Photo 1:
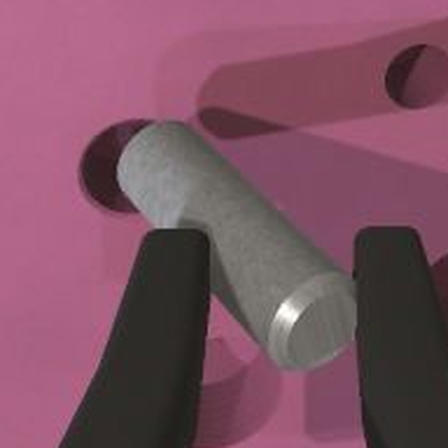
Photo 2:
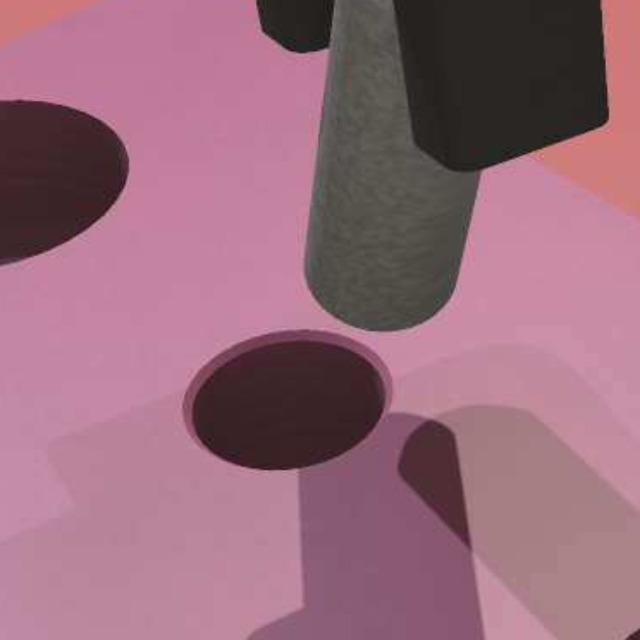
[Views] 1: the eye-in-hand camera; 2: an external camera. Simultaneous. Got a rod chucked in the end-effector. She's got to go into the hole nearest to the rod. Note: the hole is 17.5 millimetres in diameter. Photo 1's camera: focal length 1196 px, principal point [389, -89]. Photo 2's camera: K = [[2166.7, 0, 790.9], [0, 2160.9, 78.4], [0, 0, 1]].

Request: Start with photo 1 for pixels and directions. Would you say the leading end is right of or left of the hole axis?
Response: right
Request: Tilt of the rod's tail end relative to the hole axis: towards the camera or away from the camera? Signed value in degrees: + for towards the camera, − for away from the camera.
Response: -3
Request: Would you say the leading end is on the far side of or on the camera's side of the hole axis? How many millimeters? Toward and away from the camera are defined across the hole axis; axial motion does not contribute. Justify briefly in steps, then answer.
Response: Photo 1: leading end at [155, 156], hole at [137, 169]
Photo 2: leading end at [379, 275], hole at [288, 397]
Let g be the gap along the axis, d the offset away from photo 1's camera, and s the offset to the right in photo 1
s ≈ 2.9 mm
In photo 1 it looks -1.5 mm out along the axis: 0.51 g + 0.86 d - 0.01 s = -1.5
In photo 2 it looks 9.7 mm out along the axis: 0.74 g - 0.29 d - 0.6 s = 9.7
Solving: g = 12.0 mm, d = -8.8 mm
So: camera's side, 8.8 mm
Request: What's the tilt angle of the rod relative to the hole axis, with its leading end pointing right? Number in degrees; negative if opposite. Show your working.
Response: Leading end at [155, 156]
30 mm back along its center line: [253, 258]
If it were straight, that would be at [173, 274]
The difference has a component of 82.3 px right
At about 7.76 px/mm, that's 82.3 / 7.76 = 10.6 mm
Its tail end leans asin(10.6 / 30) = 21° that way, so its leading end points left
So: -21
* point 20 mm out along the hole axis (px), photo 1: [146, 239]
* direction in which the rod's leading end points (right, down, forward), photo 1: [-0.59, -0.30, 0.75]
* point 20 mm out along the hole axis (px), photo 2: [268, 226]
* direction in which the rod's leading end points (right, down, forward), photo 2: [-0.24, 0.60, 0.76]
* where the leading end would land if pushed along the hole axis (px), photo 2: [388, 373]
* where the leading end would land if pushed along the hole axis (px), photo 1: [149, 119]
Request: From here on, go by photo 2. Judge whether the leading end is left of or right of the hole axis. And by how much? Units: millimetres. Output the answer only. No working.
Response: right, 9.2 mm
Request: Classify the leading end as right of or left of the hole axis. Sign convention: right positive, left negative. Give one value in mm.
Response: 9.2
